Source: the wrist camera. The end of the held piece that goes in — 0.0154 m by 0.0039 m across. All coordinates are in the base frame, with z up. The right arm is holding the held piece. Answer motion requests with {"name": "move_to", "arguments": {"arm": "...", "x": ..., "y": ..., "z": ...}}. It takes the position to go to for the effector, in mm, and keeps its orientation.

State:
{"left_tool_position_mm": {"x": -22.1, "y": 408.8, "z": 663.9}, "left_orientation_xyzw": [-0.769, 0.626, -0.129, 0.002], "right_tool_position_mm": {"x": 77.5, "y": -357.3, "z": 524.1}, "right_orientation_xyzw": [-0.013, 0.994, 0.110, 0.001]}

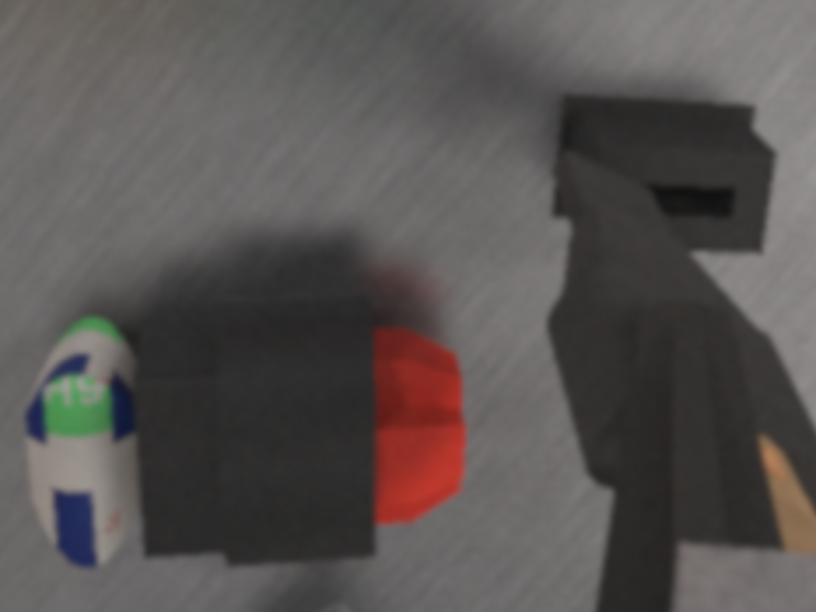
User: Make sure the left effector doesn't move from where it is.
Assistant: {"name": "move_to", "arguments": {"arm": "left", "x": -22.1, "y": 408.8, "z": 663.9}}
